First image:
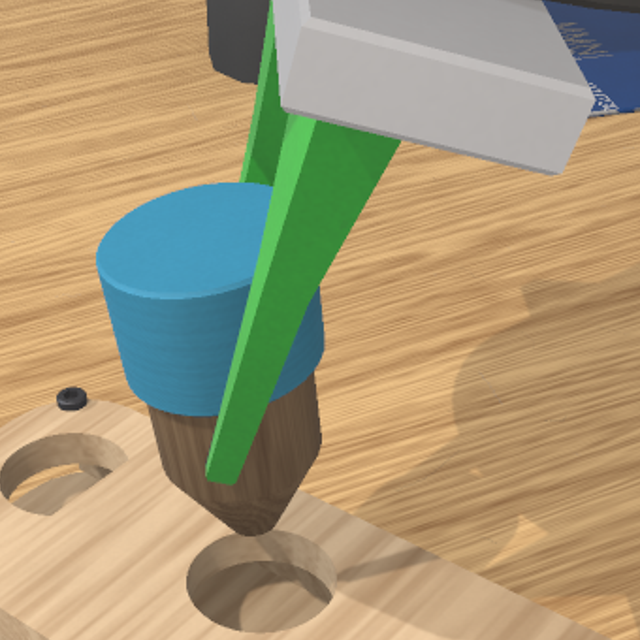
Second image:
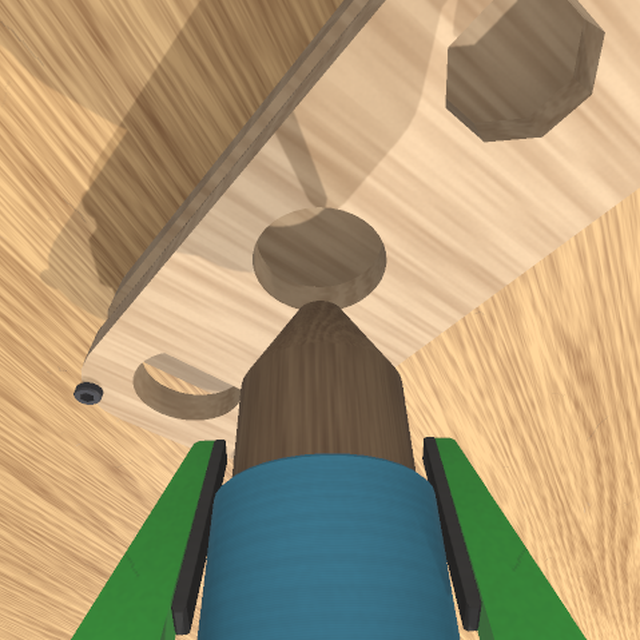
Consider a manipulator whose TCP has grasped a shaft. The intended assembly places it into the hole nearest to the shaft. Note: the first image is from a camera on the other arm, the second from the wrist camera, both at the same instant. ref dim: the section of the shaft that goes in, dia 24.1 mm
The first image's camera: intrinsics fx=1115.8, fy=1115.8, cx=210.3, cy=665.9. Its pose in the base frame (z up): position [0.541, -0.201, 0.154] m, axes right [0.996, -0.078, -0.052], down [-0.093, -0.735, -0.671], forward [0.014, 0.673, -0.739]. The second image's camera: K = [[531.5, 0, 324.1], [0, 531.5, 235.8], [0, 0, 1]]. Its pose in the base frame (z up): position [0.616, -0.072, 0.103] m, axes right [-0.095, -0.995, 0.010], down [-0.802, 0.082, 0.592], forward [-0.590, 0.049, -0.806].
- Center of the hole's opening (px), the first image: (261, 578)
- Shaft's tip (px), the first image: (254, 519)
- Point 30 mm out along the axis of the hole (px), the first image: (257, 430)
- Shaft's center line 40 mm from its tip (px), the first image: (212, 293)
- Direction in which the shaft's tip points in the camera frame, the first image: [0.17, 0.65, 0.74]
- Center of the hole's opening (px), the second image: (319, 263)
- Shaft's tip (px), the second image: (320, 315)
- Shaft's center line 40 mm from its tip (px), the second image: (327, 590)
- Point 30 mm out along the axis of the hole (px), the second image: (320, 396)
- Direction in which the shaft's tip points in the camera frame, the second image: [-0.03, -0.68, 0.73]
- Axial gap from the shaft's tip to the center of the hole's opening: 13 mm
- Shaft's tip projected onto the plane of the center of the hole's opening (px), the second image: (319, 267)
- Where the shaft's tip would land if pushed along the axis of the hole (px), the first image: (256, 579)

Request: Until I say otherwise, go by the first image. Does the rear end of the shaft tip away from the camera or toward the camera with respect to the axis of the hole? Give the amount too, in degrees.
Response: Toward, 1 degree

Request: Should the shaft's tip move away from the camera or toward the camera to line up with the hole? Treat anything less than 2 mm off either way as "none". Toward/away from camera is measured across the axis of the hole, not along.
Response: none

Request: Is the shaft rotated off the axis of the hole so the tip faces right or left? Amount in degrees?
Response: Right, 7 degrees

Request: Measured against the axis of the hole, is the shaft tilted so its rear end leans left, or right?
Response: Left

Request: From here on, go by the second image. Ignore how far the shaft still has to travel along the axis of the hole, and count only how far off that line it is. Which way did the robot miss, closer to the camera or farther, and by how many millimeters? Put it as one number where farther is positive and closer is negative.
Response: +1 mm

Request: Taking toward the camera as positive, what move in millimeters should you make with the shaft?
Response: 1 mm
